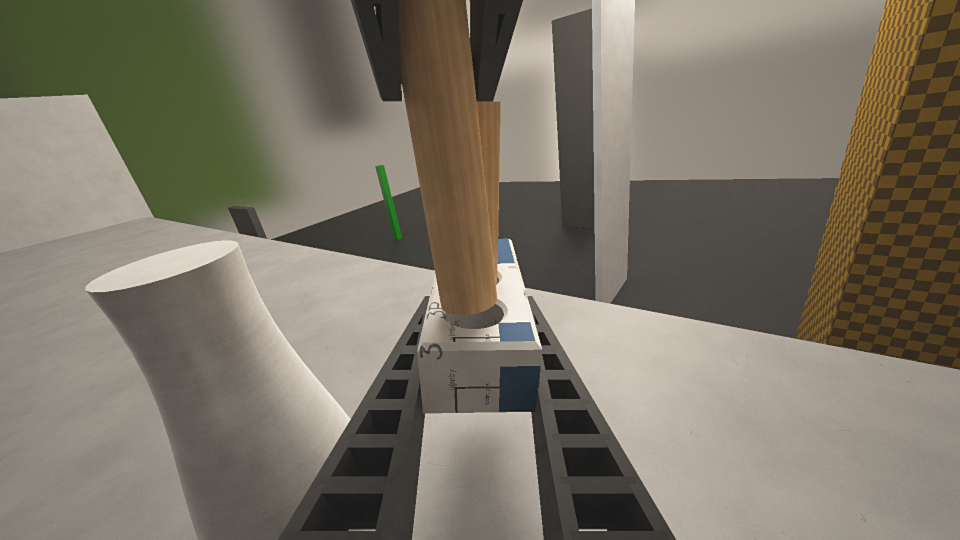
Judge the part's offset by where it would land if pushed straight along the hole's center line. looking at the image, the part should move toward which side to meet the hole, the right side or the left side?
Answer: the right side

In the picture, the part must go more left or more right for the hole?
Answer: More right

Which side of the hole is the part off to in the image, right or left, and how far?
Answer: Left, 2 mm

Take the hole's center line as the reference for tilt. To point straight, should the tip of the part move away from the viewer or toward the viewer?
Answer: away

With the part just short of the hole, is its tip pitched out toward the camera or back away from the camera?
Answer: Out toward the camera

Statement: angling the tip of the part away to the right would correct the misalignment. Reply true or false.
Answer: false

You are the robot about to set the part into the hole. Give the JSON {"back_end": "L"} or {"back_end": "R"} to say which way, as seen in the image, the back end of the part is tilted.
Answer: {"back_end": "L"}

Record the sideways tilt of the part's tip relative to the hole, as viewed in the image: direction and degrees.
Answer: Right, 6°

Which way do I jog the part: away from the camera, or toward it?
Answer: away

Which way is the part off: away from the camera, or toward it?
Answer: toward
